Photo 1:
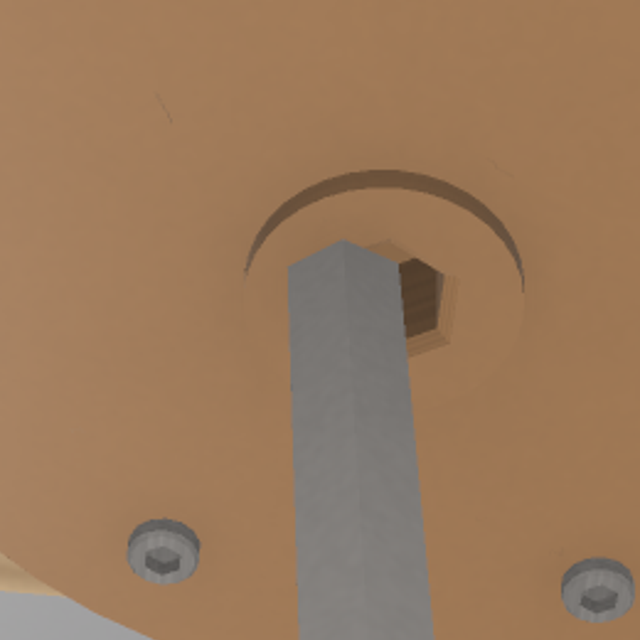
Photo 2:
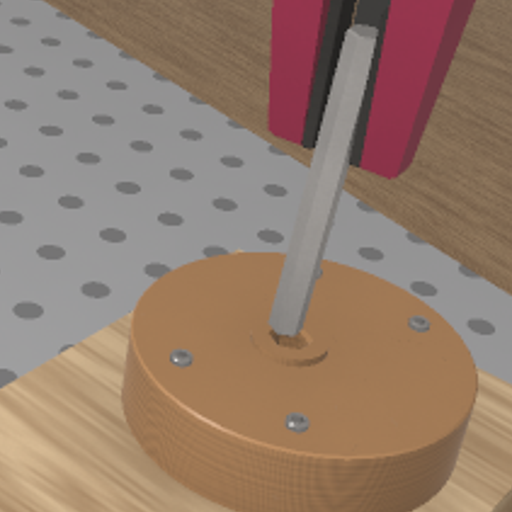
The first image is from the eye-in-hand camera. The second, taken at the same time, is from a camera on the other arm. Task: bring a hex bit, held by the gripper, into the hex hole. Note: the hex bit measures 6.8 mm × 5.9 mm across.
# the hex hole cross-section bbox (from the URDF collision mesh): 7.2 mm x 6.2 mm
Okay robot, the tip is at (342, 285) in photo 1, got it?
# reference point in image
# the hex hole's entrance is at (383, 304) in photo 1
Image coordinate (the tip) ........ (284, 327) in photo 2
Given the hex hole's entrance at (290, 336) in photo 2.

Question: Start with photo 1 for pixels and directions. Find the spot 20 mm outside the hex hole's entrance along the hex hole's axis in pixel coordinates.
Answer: (378, 557)
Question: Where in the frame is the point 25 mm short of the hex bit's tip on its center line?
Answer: (363, 619)
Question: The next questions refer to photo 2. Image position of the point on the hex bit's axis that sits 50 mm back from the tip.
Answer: (348, 99)
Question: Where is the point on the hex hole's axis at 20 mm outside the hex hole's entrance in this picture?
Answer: (309, 247)
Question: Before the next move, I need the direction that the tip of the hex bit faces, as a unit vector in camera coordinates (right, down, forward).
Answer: [-0.18, 0.82, 0.54]
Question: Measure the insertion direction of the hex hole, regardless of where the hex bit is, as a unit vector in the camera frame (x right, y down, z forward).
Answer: [-0.14, 0.85, 0.50]
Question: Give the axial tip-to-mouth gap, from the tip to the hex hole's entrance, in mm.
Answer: 0.3 mm
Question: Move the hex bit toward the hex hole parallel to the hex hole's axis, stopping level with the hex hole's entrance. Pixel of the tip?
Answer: (284, 329)
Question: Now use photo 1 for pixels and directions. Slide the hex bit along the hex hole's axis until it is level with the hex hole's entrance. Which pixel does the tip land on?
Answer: (343, 282)
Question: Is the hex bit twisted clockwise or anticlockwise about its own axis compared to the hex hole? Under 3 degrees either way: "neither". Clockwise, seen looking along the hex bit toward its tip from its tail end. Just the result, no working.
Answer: anticlockwise
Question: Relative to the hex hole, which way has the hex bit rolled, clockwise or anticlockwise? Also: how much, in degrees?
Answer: anticlockwise, 6 degrees
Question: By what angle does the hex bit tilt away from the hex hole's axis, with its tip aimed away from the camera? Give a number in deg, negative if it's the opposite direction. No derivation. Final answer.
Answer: -1
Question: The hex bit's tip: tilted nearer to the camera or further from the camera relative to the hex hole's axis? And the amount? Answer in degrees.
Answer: nearer, 1 degree
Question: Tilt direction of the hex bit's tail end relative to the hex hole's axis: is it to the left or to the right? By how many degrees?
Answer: right, 4 degrees
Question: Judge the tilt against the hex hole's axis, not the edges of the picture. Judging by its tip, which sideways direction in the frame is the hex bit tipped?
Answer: Left
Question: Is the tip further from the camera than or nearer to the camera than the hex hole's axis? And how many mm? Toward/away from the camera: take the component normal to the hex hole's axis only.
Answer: nearer, 1.4 mm
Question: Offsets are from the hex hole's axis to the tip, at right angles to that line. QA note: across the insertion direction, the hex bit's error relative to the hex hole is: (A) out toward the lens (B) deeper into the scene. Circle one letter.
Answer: A
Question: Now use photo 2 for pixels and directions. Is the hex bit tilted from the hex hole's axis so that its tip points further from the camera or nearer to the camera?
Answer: further
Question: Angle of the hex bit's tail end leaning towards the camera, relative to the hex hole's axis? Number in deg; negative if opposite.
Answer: +2
